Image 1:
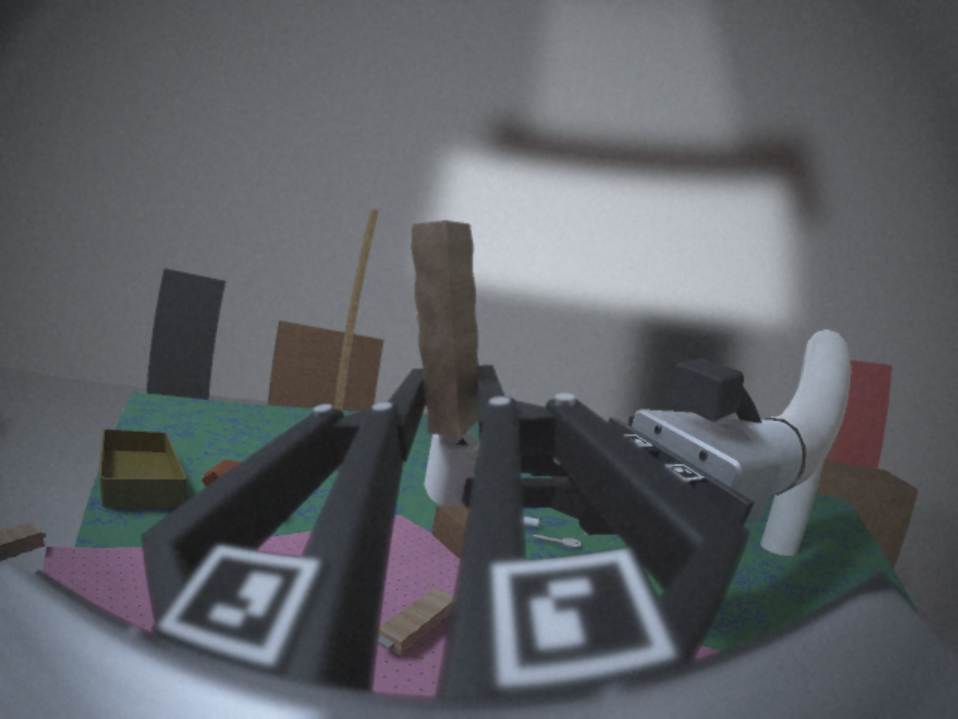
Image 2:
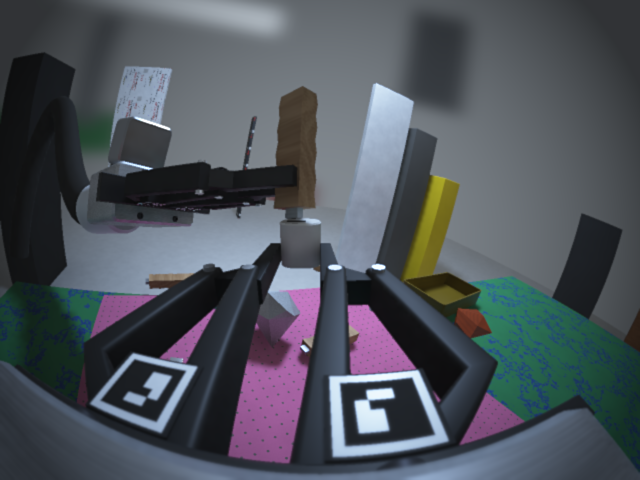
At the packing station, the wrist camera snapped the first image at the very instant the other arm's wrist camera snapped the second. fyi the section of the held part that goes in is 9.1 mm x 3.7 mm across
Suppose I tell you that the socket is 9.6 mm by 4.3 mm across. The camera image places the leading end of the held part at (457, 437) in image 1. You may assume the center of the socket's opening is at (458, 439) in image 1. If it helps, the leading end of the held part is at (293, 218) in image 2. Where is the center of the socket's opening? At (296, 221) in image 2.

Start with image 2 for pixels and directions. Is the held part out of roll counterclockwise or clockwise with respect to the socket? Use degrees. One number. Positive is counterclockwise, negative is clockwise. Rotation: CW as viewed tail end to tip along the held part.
-41
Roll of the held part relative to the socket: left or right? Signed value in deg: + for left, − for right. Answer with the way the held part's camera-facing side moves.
41
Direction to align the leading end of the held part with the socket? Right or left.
Right
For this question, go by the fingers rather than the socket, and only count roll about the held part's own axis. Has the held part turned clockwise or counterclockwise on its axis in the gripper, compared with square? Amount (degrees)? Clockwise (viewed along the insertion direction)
Clockwise, 23°
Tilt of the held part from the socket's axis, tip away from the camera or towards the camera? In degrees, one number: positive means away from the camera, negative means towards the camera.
-15
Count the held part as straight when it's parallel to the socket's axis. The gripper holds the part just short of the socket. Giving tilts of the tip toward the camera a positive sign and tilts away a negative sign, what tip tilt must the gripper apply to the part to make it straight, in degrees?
-15°
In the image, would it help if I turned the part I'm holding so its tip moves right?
Yes
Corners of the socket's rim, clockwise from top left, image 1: (449, 433), (460, 434), (468, 445), (456, 445)
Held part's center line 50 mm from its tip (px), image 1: (446, 290)
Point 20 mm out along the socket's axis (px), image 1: (469, 385)
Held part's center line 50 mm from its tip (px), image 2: (296, 126)
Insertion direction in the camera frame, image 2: [0.00, 0.97, 0.26]
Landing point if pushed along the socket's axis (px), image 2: (293, 220)
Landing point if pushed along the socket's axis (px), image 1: (456, 440)
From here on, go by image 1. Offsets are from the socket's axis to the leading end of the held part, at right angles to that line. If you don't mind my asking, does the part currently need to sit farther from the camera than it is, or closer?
farther
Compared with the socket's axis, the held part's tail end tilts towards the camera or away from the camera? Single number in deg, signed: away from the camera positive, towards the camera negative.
-4
